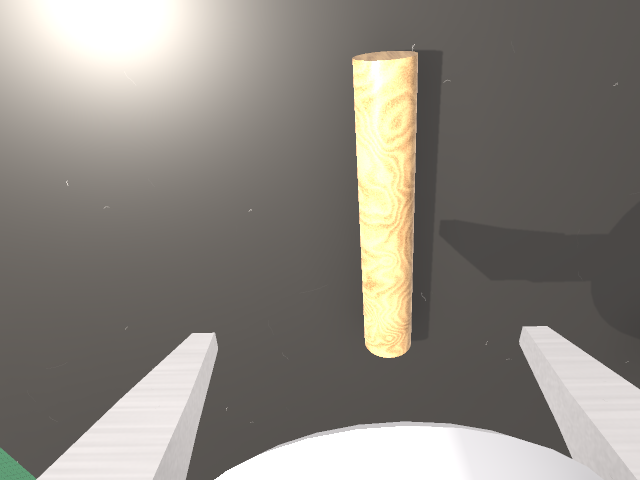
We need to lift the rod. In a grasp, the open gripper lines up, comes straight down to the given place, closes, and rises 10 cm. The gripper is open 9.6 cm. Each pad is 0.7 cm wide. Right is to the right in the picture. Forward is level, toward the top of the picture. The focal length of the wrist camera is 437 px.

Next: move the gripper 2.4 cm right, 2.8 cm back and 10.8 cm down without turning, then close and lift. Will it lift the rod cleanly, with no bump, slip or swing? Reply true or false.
false

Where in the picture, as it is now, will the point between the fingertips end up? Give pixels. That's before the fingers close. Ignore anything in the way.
(391, 242)

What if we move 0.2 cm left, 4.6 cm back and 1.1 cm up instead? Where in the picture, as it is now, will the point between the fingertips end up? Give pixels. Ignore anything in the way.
(356, 459)

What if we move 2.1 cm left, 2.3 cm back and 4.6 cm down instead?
(307, 303)

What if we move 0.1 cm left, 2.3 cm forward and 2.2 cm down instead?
(361, 239)

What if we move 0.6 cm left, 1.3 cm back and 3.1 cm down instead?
(343, 308)

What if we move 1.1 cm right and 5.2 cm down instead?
(383, 252)

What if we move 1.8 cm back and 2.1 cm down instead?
(360, 335)

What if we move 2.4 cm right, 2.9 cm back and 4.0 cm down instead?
(411, 324)

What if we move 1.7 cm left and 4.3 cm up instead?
(306, 464)
